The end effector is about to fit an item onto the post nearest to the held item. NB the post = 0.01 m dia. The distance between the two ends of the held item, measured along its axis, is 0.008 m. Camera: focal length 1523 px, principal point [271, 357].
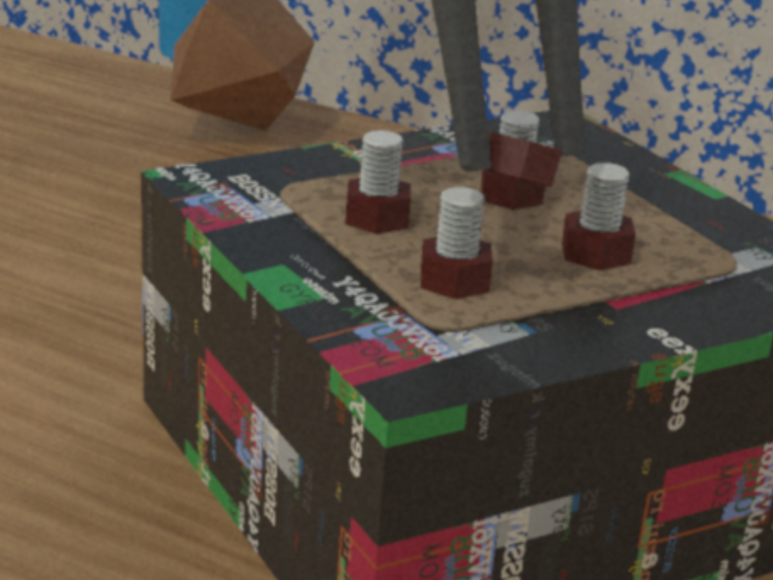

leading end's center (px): [514, 178]
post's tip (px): [463, 195]
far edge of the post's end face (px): [464, 187]
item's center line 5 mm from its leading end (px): [520, 156]
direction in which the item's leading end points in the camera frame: [-0.25, 0.96, 0.14]
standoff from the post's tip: 5.1 mm
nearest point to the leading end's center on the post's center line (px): [465, 174]
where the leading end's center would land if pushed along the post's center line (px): [512, 198]
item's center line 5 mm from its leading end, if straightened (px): [516, 157]
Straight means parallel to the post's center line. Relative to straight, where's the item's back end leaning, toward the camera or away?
It's leaning away from the camera.
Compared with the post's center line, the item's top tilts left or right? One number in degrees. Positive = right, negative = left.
9.2
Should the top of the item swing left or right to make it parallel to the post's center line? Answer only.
left
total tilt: 24.5°
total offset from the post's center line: 11.1 mm
